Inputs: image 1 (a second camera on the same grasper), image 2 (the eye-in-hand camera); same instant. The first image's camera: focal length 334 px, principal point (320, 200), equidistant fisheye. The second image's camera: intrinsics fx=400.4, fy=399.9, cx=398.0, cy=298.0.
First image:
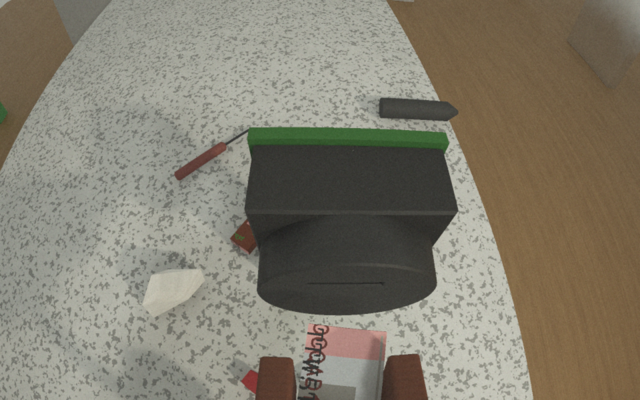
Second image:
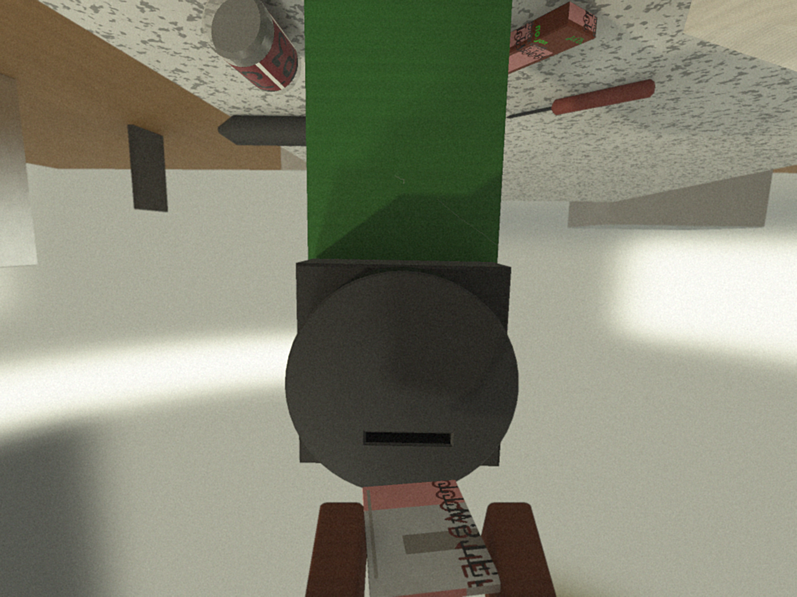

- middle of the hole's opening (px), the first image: (345, 284)
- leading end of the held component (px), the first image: (347, 328)
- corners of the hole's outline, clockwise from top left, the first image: (307, 283), (382, 282), (381, 285), (307, 286)
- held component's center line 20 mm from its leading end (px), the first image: (340, 392)
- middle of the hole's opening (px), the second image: (408, 438)
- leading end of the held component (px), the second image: (409, 486)
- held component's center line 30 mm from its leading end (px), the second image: (435, 586)
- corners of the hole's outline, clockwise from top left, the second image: (365, 433), (451, 434), (450, 444), (365, 443)
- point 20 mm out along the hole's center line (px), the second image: (410, 479)
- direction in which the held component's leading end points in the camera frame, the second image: [-0.13, -0.14, 0.98]
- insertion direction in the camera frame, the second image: [0.00, -0.15, 0.99]
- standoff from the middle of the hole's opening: 15.8 mm
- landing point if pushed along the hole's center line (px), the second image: (407, 454)
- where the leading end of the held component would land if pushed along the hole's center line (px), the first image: (346, 280)
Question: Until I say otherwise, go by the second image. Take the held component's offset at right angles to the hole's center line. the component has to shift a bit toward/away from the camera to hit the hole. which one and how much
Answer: toward, 4.7 mm
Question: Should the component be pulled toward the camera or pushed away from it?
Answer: pulled
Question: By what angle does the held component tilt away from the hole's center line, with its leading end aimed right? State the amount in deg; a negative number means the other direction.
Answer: -8
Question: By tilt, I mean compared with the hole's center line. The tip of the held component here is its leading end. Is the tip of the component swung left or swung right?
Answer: It's swung left.
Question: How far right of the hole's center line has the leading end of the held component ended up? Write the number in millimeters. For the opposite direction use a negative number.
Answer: -0.3
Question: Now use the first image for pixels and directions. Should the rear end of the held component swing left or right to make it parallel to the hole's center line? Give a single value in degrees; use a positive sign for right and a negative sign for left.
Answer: 8
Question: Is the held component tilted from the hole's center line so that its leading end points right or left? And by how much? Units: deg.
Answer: right, 8°
